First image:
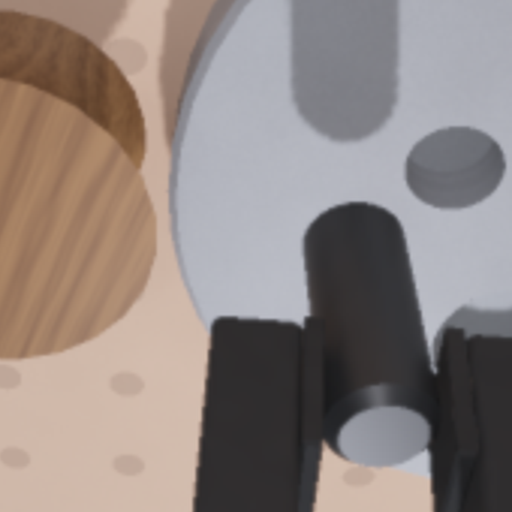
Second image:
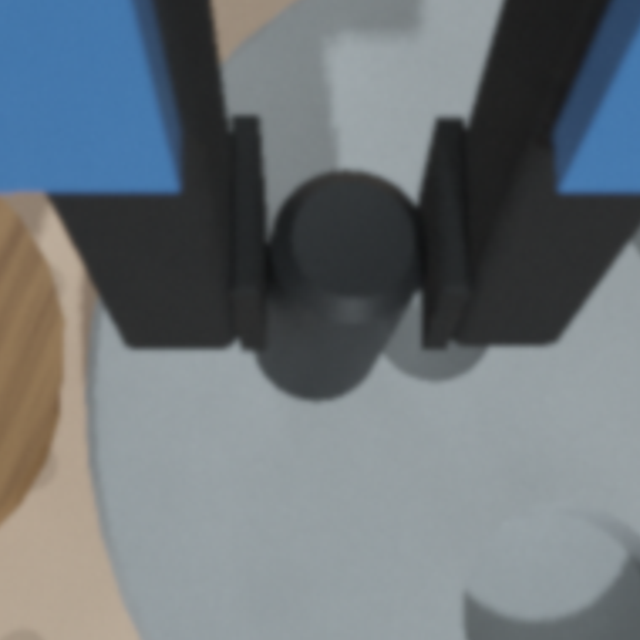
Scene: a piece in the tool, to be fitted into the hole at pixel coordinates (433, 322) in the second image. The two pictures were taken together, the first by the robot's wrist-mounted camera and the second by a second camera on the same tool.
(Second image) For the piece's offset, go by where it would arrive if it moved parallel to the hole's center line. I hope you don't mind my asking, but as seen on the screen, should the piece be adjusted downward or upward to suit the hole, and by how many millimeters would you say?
Upward, 6 mm

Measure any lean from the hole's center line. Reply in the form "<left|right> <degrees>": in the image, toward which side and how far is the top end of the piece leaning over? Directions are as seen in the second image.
right 3

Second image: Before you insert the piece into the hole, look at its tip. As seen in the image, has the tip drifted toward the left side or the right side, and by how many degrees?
The left side, 3 degrees

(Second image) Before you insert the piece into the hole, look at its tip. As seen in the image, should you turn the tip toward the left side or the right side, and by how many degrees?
The right side, 3 degrees

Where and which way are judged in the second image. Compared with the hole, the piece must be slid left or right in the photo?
Right

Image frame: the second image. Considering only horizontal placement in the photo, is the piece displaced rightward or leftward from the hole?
It's displaced leftward.
